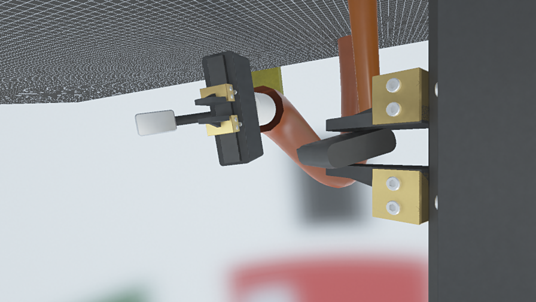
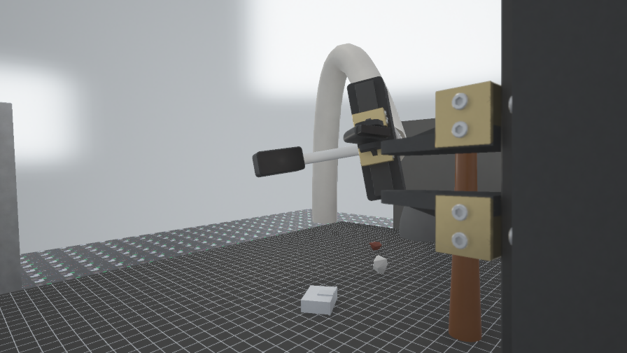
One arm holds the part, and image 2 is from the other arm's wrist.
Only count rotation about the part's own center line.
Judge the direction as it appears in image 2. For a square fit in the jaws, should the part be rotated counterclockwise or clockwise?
Counterclockwise

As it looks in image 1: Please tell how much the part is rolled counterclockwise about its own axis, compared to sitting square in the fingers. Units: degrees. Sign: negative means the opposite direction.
15.5

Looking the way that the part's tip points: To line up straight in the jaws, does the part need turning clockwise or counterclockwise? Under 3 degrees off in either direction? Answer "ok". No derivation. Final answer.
Clockwise

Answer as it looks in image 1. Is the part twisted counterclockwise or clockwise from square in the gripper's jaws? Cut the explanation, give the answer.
Counterclockwise
